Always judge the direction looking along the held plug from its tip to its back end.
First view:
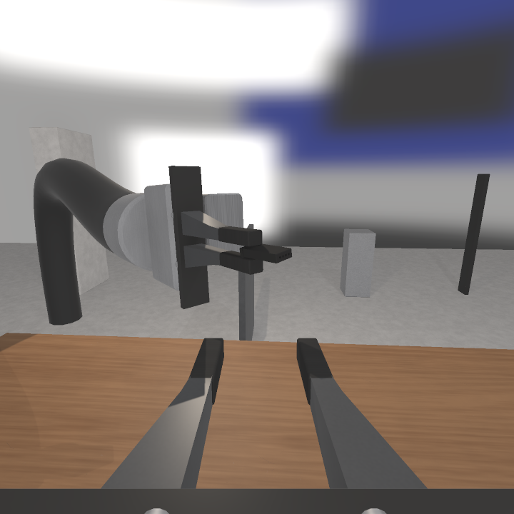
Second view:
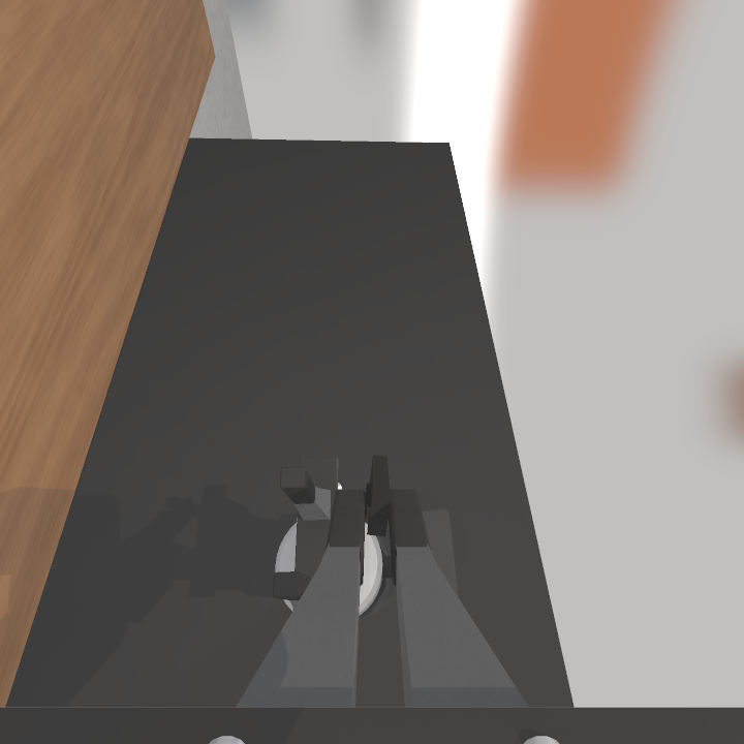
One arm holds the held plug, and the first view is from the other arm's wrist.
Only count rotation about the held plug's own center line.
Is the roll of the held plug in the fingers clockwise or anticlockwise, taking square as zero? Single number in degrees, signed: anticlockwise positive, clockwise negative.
6.9
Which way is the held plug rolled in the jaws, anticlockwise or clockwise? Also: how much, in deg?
anticlockwise, 6.9 degrees
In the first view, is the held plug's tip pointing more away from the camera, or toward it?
toward
